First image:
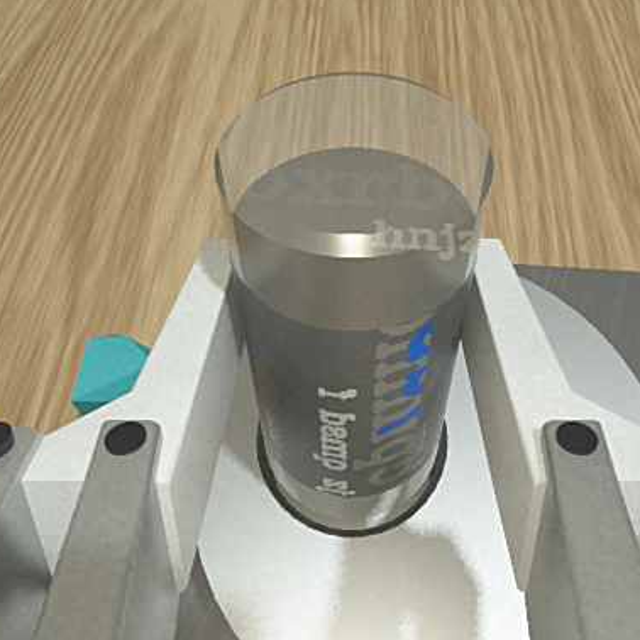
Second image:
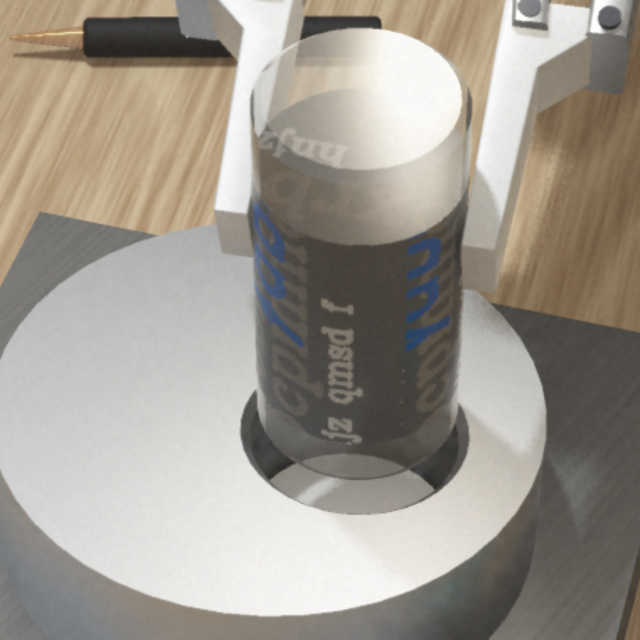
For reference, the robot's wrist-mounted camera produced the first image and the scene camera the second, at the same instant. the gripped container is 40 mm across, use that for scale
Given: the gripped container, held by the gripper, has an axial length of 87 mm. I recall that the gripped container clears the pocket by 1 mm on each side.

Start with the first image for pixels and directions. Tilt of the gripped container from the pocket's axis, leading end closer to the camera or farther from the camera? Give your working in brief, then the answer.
Leading end at (351, 433)
50 mm back along its center line: (352, 302)
If it were straight, that would be at (350, 328)
The difference has a component of 27.0 px farther from the camera
At about 4.92 px/mm, that's 27.0 / 4.92 = 5.5 mm
Its back end leans asin(5.5 / 50) = 6° that way, so its leading end points closer to the camera
=> Closer
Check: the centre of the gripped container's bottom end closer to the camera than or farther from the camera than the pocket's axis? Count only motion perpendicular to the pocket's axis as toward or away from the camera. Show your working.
The first image: leading end at (351, 433), pocket at (352, 434)
The second image: leading end at (357, 406), pocket at (354, 430)
Let g be the gap along the axis, d the offset away from the first image's camera, and s the offset to the right in the first image
s ≈ -0.1 mm
In the first image it looks 0.0 mm out along the axis: 0.35 g + 0.94 d = 0.0
In the second image it looks 4.8 mm out along the axis: 0.71 g - 0.7 d + 0.09 s = 4.8
Solving: g = 5.0 mm, d = -1.8 mm
=> Closer
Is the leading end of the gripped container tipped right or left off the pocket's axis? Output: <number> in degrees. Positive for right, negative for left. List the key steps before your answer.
Leading end at (351, 433)
50 mm back along its center line: (352, 302)
If it were straight, that would be at (350, 328)
The difference has a component of 2.7 px right
At about 5.61 px/mm, that's 2.7 / 5.61 = 0.5 mm
Its back end leans asin(0.5 / 50) = 1° that way, so its leading end points left
=> -1
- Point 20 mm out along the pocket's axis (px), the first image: (351, 400)
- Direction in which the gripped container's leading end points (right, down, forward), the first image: [-0.01, 0.71, 0.70]
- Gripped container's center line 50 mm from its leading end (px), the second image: (359, 238)
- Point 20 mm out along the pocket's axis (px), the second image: (357, 358)
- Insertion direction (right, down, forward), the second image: [0.02, 0.77, 0.64]
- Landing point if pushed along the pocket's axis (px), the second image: (356, 424)
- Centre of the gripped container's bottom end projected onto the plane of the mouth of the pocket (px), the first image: (351, 441)
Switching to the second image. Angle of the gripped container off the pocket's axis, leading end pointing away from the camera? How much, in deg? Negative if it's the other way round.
6
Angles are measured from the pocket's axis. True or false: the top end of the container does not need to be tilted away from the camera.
False
